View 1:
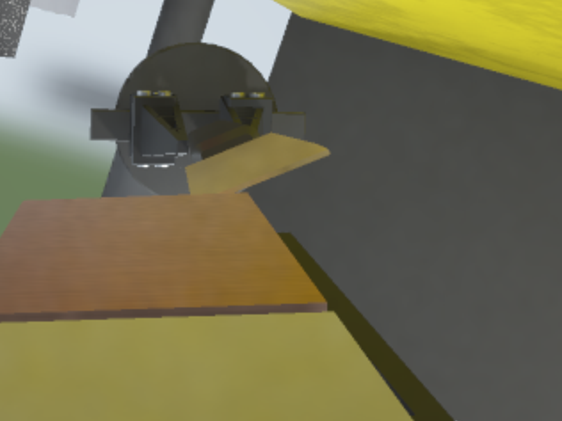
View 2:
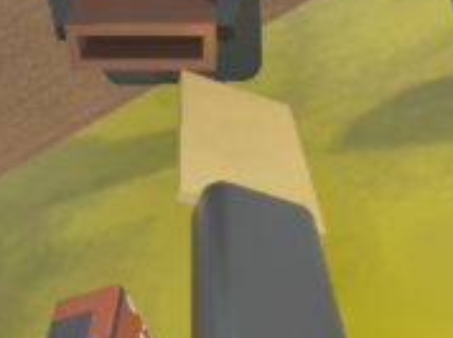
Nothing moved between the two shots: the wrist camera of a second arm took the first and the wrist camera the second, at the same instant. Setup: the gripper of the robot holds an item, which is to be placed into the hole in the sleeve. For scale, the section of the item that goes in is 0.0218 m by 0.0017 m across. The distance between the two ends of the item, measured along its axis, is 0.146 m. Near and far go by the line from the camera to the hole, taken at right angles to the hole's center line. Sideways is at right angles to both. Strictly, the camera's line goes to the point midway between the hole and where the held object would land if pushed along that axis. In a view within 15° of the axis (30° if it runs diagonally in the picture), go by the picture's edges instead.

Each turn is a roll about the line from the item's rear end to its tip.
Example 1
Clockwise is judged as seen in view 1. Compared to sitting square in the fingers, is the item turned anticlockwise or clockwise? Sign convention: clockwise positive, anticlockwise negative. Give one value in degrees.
-23
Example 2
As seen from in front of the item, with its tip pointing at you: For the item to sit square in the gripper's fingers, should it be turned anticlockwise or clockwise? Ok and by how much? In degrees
23 deg clockwise
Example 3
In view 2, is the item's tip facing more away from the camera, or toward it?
away
